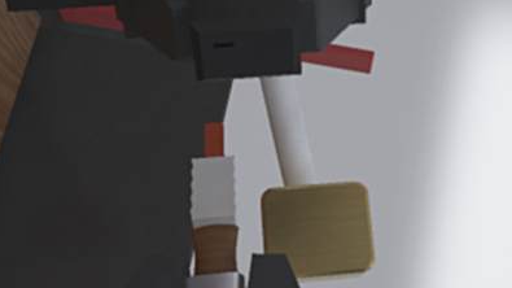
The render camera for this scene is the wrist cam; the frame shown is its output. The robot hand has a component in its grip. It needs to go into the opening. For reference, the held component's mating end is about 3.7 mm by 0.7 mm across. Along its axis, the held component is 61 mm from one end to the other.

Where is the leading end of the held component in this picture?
(214, 124)
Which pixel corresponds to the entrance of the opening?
(223, 46)
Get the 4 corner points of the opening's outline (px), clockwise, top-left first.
(213, 44), (232, 43), (233, 47), (214, 48)
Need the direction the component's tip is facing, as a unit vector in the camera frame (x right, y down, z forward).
[-0.14, -0.63, 0.76]
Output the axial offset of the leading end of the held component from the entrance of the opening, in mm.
24
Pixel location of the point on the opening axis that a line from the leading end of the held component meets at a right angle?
(225, 113)
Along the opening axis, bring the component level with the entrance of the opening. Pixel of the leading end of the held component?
(213, 56)
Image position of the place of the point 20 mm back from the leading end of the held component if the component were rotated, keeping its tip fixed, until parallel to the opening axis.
(215, 193)
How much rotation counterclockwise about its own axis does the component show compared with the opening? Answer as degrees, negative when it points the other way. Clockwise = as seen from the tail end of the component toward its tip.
0
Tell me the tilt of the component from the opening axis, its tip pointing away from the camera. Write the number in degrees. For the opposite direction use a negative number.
0
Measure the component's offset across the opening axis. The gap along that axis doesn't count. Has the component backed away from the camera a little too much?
Yes
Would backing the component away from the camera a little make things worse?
Yes
